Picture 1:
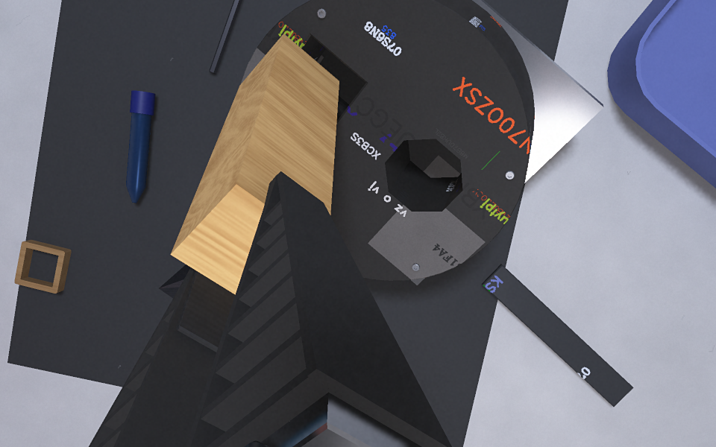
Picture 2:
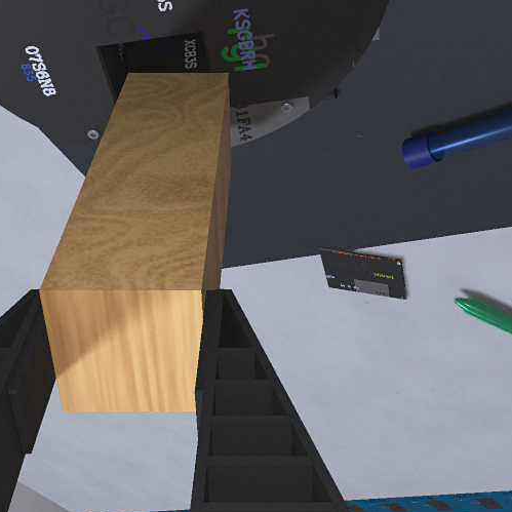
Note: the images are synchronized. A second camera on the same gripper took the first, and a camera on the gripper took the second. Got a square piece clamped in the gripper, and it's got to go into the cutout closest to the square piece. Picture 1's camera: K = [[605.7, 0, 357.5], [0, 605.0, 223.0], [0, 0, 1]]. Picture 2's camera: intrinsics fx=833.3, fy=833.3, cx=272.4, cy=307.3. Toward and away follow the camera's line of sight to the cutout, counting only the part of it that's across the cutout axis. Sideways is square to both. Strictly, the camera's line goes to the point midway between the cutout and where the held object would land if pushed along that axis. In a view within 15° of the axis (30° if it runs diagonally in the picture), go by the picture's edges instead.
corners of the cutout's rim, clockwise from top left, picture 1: (310, 35), (365, 83), (325, 135), (273, 90)
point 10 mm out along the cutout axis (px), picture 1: (310, 91)
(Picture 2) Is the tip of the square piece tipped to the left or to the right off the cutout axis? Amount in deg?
6 degrees right
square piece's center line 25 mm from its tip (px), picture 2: (174, 150)
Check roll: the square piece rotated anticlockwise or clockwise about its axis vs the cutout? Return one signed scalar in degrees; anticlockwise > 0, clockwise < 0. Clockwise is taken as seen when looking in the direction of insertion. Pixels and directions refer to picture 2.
-7
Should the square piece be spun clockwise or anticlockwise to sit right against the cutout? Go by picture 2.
anticlockwise
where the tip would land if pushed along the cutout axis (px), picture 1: (296, 79)
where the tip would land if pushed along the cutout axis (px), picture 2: (181, 104)
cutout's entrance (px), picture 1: (318, 87)
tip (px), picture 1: (289, 83)
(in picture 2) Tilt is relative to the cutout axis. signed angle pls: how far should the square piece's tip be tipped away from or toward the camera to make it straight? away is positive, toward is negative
-19°
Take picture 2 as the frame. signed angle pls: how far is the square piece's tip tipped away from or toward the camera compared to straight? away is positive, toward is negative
+19°
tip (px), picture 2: (181, 120)
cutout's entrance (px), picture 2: (161, 82)
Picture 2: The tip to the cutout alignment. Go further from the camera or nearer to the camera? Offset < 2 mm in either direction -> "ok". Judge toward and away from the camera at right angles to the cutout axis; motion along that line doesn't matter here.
nearer
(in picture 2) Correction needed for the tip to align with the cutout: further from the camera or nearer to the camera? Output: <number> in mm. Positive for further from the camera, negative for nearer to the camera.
-9.9
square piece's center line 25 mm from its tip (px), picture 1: (284, 104)
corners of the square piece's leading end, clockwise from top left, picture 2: (128, 72), (228, 72), (231, 164), (137, 164)
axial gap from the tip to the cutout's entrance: 8.2 mm
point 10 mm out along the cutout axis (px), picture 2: (161, 101)
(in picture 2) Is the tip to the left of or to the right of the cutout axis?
right
